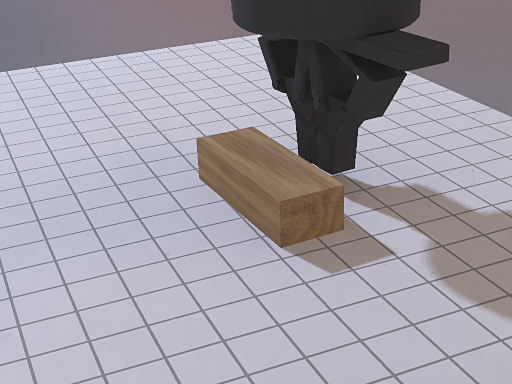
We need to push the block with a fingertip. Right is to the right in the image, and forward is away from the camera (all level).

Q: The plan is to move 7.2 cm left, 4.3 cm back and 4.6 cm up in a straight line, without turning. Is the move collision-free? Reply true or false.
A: false
